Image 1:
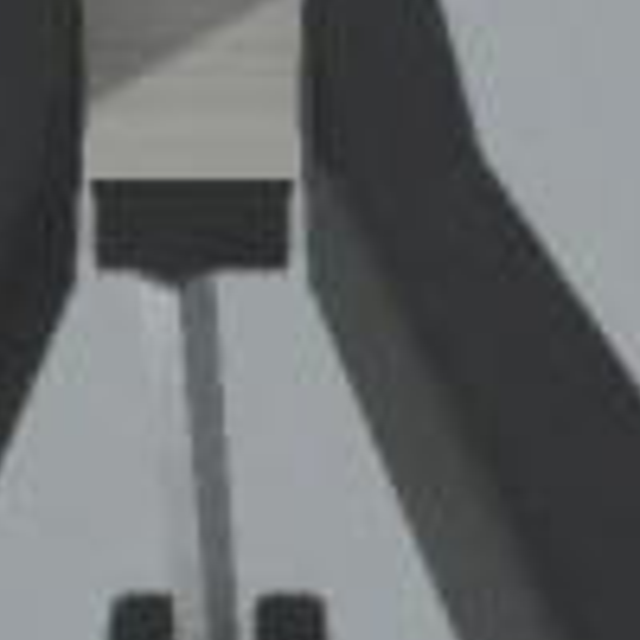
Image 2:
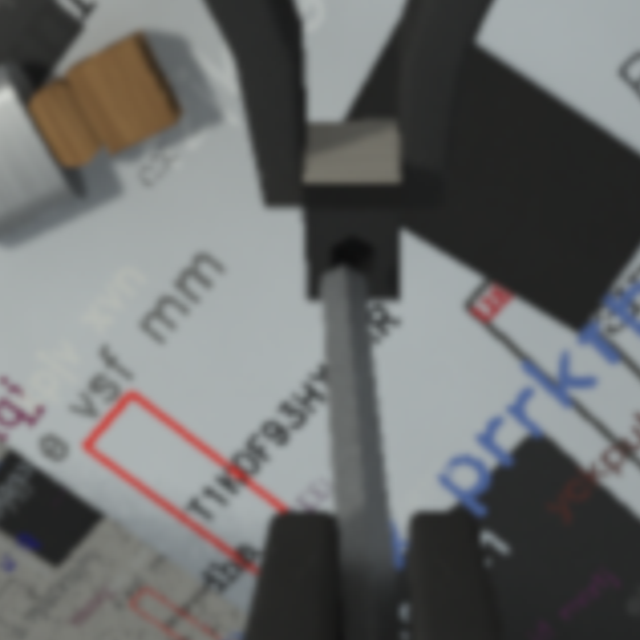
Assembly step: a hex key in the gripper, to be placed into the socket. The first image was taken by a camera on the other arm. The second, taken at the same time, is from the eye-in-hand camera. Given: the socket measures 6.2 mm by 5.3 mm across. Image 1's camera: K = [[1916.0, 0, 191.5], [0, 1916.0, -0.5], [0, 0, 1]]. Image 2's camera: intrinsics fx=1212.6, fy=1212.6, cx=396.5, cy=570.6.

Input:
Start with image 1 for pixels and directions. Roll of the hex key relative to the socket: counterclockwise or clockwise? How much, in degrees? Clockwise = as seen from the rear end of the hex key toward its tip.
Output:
clockwise, 4°
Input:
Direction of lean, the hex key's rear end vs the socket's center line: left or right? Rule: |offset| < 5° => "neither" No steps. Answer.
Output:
neither
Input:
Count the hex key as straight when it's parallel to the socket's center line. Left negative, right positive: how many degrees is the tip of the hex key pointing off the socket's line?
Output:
-3°
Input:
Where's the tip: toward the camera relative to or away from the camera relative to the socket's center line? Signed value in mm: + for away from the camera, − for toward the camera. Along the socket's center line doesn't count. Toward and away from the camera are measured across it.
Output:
0.4
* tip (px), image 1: [174, 256]
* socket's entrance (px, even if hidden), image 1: [191, 199]
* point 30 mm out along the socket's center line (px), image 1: [191, 487]
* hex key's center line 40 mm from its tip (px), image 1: [204, 602]
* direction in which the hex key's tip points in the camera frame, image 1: [-0.05, -0.76, -0.65]
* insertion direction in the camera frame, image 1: [0.00, -0.76, -0.65]
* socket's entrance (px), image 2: [352, 258]
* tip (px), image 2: [343, 285]
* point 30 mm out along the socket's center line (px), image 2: [351, 405]
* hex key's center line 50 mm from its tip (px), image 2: [367, 582]
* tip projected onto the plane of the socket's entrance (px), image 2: [343, 261]
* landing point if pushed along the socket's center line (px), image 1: [173, 195]
